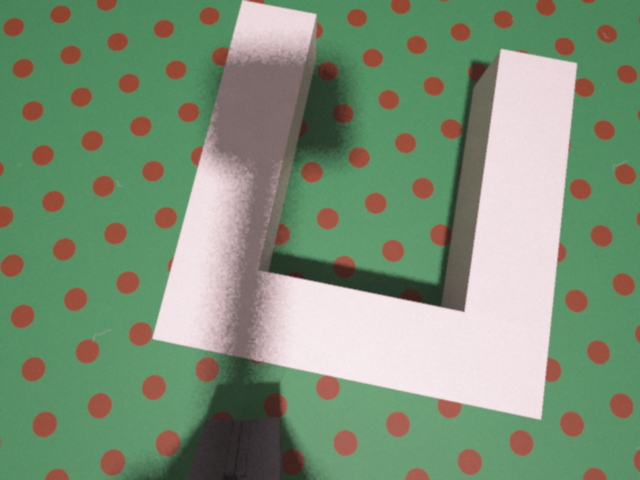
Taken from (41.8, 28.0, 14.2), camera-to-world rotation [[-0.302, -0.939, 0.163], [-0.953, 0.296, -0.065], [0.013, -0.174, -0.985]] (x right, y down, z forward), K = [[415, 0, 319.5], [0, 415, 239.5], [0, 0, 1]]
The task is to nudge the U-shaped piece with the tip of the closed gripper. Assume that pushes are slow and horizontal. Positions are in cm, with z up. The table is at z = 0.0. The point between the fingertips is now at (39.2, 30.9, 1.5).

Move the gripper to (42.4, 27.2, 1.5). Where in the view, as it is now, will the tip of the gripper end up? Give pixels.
(331, 287)

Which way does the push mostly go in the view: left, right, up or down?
up

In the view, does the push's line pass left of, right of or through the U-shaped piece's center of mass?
Through it

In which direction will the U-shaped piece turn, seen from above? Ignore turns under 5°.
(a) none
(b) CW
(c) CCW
a
